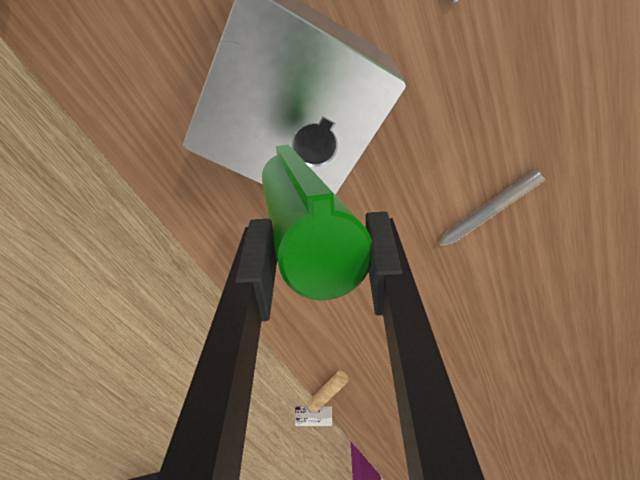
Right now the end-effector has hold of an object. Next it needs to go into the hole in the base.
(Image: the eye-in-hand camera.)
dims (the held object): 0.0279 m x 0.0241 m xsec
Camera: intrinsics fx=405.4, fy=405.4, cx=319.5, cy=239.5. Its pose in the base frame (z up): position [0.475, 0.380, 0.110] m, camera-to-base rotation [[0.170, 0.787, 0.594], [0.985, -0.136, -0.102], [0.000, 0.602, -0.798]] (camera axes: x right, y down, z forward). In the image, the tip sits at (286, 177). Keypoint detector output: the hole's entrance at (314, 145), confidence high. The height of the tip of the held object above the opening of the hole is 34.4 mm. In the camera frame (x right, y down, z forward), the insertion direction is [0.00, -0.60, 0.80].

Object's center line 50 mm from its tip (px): (298, 201)
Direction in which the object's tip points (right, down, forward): [-0.17, -0.32, 0.93]
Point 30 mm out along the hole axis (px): (314, 170)
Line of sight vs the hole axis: 24.0 deg
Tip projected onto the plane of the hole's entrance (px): (290, 148)
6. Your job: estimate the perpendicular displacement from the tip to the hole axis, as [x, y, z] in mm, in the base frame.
[0.8, 13.9, 0.0]
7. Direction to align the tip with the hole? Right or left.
Right
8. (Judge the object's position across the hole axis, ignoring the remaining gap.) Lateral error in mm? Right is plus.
-14 mm
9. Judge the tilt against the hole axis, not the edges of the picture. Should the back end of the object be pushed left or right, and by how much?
Left, 7.9°
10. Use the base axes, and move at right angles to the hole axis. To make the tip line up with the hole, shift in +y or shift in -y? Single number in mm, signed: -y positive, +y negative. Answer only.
-14
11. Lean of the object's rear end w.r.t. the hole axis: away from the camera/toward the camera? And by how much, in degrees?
Toward, 18.7 deg
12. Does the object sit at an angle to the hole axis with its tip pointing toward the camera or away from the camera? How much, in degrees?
Away, 18.7 deg
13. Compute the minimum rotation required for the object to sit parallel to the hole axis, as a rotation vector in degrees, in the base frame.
[13, 16, 0]
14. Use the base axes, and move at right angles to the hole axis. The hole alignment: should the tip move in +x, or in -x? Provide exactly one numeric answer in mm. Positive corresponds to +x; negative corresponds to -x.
+1
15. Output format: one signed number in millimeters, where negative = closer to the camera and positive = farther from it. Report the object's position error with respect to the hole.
3
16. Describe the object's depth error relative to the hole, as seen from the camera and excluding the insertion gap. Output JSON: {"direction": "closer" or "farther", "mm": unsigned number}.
{"direction": "farther", "mm": 3}
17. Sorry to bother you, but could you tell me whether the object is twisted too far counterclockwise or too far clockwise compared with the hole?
Counterclockwise
